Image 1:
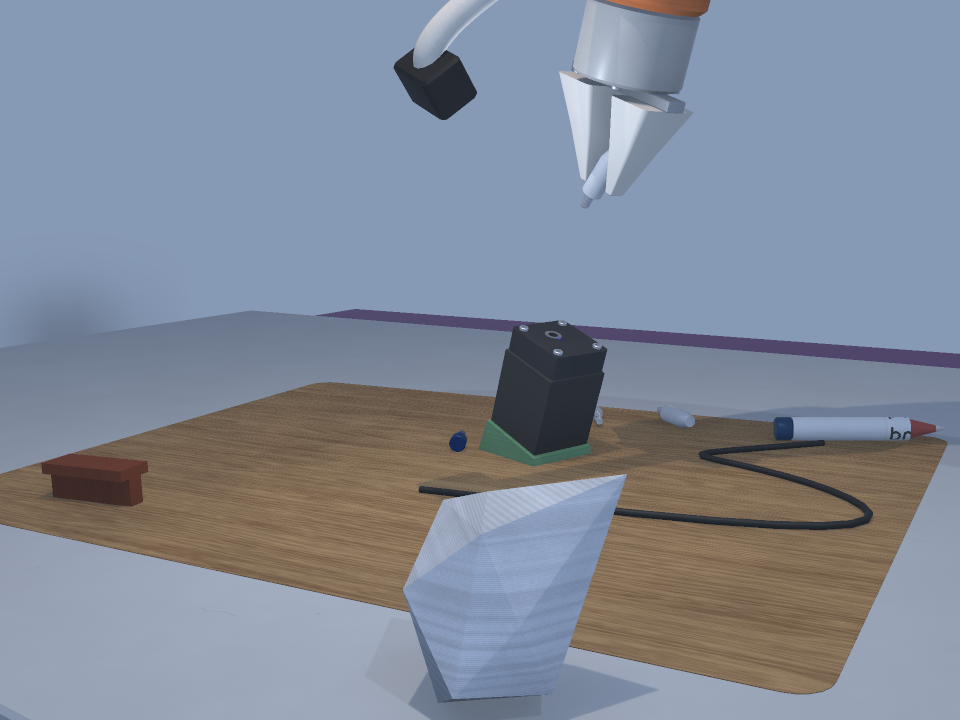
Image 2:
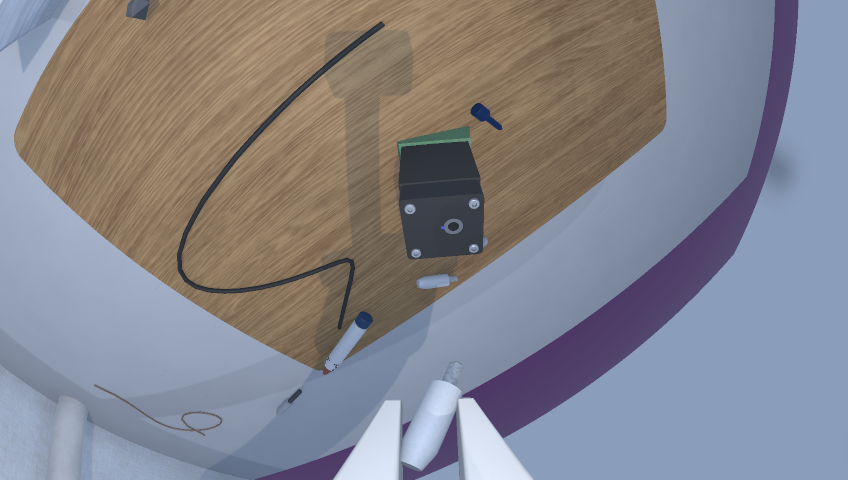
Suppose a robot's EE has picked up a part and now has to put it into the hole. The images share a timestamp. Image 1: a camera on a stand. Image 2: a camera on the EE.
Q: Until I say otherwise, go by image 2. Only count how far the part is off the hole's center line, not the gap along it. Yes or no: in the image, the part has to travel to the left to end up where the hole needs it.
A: No
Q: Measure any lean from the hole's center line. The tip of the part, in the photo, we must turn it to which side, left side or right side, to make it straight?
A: left
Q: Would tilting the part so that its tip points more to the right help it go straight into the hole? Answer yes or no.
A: no
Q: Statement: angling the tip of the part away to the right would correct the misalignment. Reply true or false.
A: false
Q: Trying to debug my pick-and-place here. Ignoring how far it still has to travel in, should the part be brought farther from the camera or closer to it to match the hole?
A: Farther
